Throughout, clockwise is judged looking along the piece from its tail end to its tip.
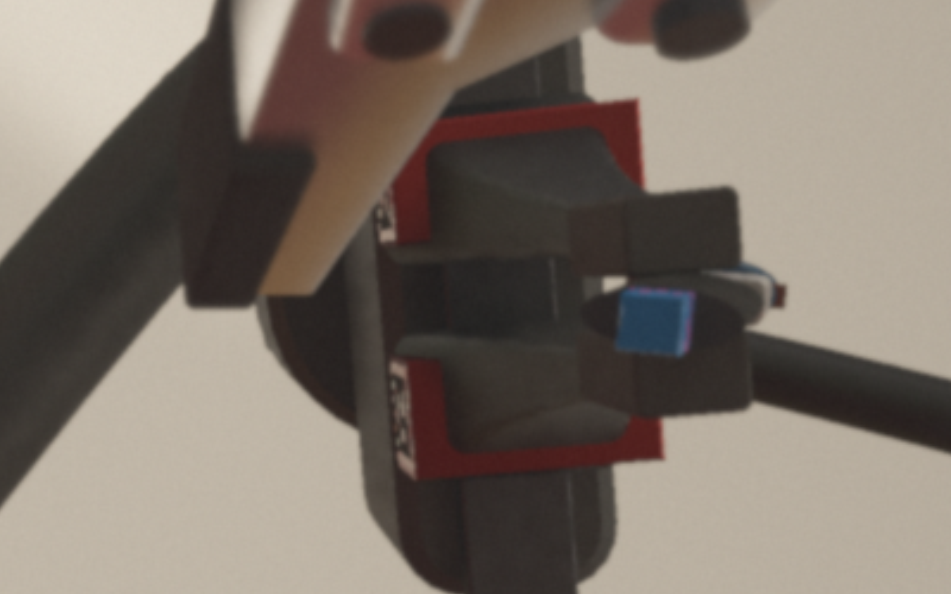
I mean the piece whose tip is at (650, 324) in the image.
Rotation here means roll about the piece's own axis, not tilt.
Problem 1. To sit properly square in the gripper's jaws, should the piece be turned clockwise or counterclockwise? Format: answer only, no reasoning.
Clockwise
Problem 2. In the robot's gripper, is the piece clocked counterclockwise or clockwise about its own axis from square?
Counterclockwise
